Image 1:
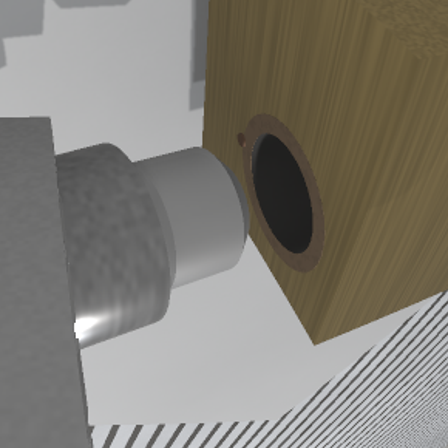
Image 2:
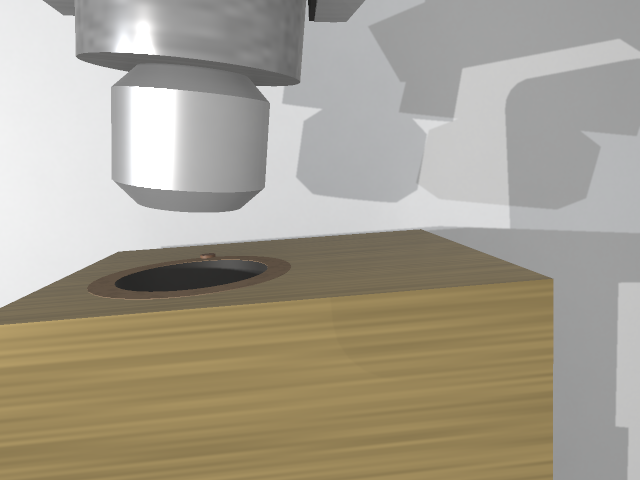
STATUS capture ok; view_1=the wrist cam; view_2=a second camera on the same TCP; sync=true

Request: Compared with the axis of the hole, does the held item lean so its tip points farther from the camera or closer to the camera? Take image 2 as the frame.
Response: Farther
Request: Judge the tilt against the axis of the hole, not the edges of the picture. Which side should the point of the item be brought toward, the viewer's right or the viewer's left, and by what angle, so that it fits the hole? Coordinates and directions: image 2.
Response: The viewer's right, 7°
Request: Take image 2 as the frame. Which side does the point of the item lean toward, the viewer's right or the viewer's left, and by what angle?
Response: The viewer's left, 7°
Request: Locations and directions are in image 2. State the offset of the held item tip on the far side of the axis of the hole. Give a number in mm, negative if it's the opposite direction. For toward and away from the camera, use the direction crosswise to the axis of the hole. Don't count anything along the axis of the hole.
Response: 1
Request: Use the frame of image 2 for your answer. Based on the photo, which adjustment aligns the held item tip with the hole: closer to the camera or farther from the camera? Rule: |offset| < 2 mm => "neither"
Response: neither
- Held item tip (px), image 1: x=224, y=204
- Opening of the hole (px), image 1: x=280, y=193
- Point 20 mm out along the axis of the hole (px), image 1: x=137, y=239
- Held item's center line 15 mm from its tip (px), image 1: x=118, y=236
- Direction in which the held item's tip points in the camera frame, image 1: [0.89, -0.30, 0.34]
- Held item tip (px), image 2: x=190, y=203
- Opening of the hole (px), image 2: x=194, y=273
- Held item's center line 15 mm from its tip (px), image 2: x=194, y=62
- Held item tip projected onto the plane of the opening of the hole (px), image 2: x=197, y=272
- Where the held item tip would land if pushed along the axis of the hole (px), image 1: x=277, y=188
